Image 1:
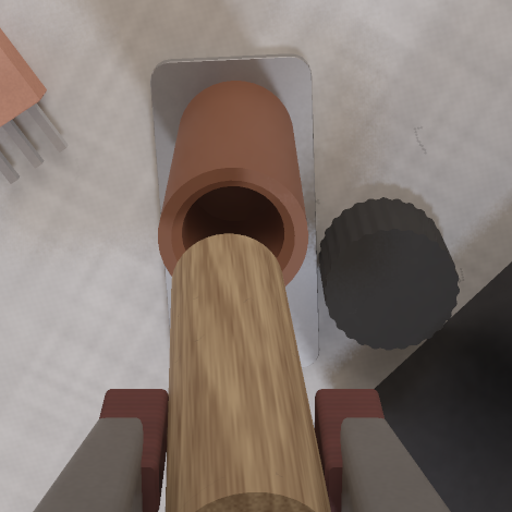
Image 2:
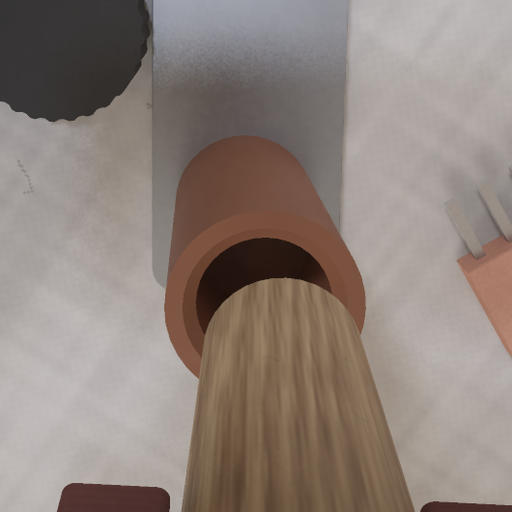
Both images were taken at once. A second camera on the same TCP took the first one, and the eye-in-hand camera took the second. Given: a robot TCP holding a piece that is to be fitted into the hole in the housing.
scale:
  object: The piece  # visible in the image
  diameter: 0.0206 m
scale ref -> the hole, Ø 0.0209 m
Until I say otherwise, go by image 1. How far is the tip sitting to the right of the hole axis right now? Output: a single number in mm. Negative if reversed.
-1
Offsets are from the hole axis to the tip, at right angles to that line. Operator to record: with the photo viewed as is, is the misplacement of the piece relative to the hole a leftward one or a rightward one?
Leftward
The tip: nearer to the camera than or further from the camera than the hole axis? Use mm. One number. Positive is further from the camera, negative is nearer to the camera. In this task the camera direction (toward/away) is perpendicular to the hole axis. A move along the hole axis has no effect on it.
1
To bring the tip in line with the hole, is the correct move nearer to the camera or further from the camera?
nearer
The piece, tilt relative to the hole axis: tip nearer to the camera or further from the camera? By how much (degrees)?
0°
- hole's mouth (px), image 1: (233, 238)
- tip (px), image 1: (227, 284)
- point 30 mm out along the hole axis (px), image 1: (230, 313)
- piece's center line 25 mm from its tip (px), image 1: (234, 360)
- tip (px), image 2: (282, 353)
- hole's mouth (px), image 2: (265, 308)
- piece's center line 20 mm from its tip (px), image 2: (288, 431)
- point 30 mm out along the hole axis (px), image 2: (284, 405)
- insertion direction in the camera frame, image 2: [-0.01, -0.18, 0.98]
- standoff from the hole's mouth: 18 mm
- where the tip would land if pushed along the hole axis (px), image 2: (270, 302)
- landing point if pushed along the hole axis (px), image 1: (229, 242)
